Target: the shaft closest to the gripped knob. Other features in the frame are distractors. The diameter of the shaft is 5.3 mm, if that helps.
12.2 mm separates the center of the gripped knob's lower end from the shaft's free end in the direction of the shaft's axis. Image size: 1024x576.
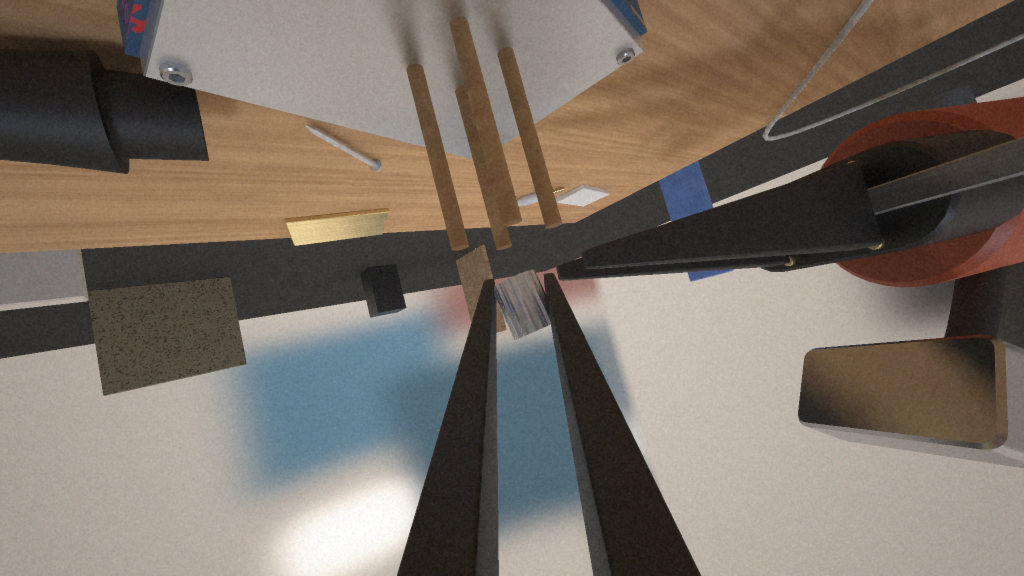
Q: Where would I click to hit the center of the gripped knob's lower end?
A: (513, 279)

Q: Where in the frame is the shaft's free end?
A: (504, 247)

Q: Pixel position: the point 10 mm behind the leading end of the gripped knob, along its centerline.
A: (525, 307)

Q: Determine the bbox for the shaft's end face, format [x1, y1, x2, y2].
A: [496, 245, 511, 250]

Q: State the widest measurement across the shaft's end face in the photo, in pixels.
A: 16

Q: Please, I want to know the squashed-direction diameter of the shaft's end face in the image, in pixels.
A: 3

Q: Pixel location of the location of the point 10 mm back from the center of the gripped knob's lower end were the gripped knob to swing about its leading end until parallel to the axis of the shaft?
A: (521, 309)

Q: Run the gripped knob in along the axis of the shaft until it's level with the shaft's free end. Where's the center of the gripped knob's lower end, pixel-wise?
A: (503, 243)

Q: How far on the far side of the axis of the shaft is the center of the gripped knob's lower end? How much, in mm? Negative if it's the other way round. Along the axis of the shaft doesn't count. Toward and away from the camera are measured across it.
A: -6.3

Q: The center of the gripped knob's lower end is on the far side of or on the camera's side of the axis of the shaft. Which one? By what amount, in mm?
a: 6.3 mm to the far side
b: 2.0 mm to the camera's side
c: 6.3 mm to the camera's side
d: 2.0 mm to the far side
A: c

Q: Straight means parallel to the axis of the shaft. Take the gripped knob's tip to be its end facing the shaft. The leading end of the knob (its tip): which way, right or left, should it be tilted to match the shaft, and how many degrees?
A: Right, 9.4°

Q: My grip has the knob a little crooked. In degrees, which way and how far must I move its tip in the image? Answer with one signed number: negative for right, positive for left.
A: -9.4°
